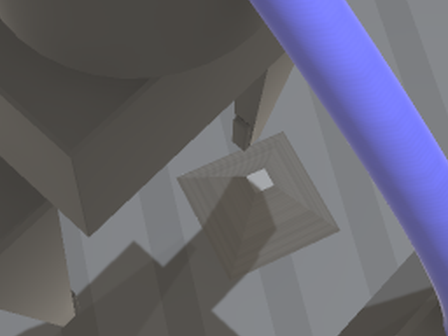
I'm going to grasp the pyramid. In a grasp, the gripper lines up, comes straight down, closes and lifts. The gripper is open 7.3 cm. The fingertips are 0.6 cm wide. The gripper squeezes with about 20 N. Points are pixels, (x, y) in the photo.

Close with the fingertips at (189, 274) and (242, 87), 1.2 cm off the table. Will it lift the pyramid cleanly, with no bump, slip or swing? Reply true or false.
false
